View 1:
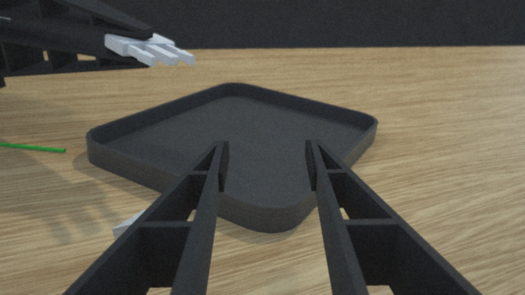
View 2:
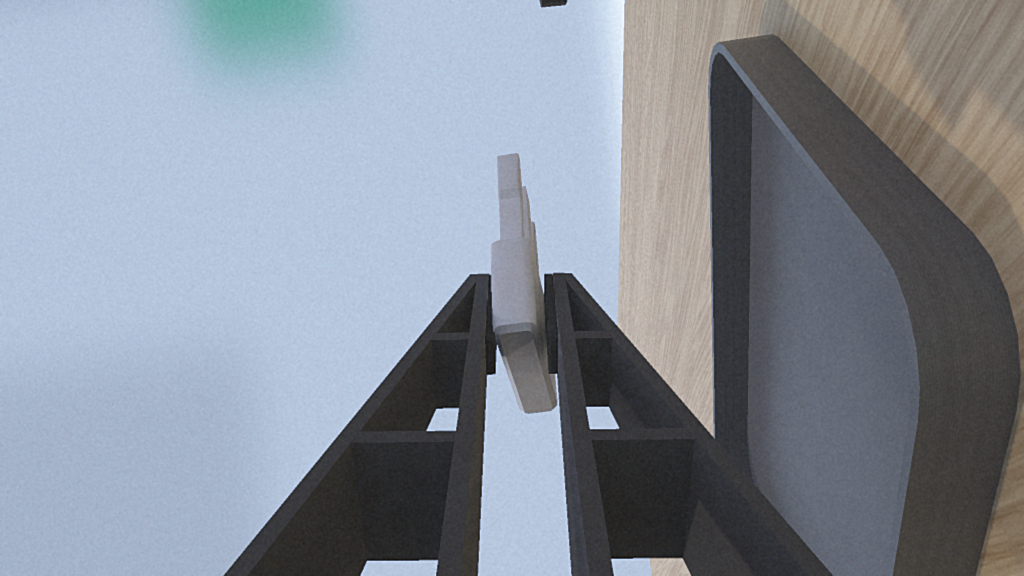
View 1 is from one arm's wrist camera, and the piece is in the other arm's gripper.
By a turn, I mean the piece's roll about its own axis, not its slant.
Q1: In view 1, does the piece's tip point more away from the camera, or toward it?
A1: toward

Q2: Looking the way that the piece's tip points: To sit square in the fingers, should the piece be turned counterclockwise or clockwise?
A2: clockwise
